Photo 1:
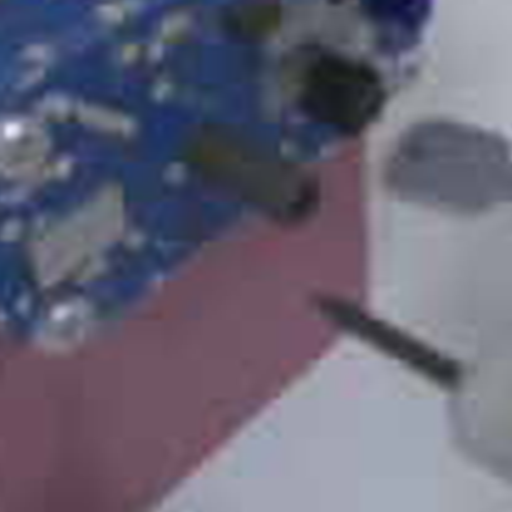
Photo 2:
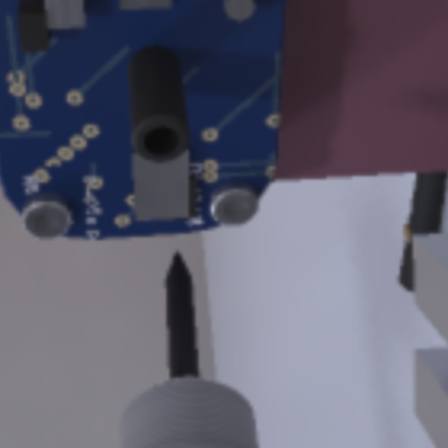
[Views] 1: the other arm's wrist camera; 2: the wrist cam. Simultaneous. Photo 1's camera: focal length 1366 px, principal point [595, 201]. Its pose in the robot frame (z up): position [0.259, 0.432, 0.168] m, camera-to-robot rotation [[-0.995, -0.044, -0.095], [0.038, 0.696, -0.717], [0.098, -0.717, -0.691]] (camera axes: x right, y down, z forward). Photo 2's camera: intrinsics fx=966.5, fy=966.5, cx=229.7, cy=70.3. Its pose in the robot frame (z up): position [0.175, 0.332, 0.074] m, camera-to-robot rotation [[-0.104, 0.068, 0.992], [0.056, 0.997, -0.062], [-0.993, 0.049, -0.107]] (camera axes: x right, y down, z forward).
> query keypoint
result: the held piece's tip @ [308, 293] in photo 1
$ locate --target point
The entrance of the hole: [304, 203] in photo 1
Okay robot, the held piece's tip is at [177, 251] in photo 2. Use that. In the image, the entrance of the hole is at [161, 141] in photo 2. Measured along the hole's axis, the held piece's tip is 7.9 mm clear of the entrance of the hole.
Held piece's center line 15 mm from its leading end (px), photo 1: [434, 366]
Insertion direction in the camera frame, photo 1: [-0.83, -0.44, 0.34]
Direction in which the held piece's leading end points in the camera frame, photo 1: [-0.84, -0.41, 0.36]
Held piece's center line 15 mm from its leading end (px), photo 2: [183, 368]
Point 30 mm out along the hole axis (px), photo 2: [183, 371]
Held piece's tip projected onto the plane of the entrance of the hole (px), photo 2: [172, 201]
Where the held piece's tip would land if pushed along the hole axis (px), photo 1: [247, 256]
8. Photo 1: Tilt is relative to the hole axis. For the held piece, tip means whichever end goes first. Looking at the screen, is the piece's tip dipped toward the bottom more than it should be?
Yes
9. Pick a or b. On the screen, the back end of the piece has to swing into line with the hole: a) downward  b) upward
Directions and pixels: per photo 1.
a
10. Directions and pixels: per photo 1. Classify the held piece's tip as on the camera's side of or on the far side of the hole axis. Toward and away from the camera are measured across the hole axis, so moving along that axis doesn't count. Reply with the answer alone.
Camera's side
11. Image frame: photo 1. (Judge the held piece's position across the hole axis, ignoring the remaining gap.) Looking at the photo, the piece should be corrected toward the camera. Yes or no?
No
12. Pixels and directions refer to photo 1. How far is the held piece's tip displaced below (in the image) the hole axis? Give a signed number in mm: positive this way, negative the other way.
+7.2
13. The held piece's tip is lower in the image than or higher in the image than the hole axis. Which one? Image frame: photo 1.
Lower
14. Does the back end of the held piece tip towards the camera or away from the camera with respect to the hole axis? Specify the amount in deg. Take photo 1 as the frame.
1 deg towards
